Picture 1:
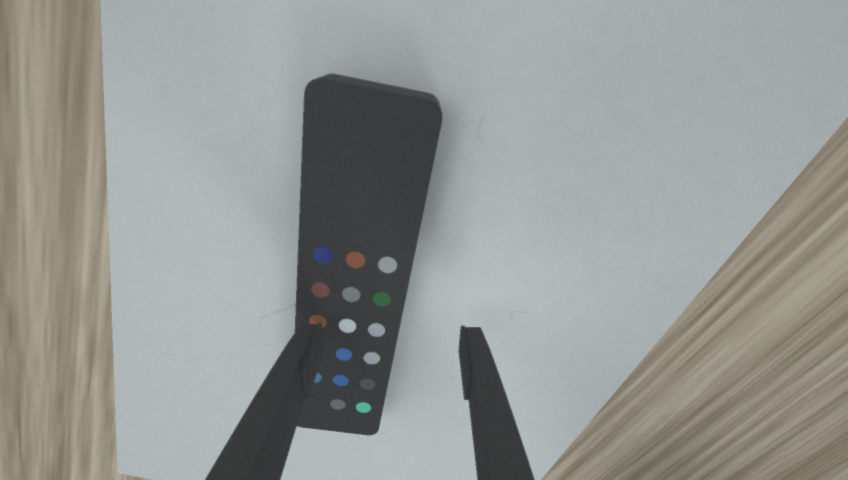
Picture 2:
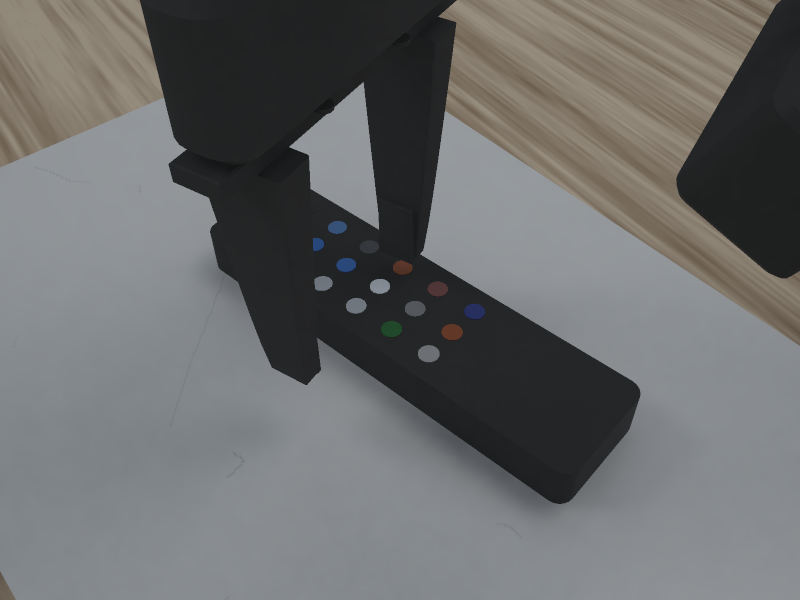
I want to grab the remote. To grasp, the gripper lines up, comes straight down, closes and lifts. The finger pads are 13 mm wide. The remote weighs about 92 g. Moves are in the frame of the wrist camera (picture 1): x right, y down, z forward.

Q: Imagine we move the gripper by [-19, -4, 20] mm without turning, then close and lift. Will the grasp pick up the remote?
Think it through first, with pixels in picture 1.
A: Open fingertips: [291, 314] and [411, 316]
Their height above the table: 5 mm
Way in: clear.
The fingers overlap it by 12 mm from their tips.
Width at the pads: 44 mm
Once gripped, the pads press on it about 10° from head-on.
Weight: about 92 g
Center of mass: [353, 289], 15 mm horizontally from the middle of where it's gripped
The pads can hold that.
Answer: Yes
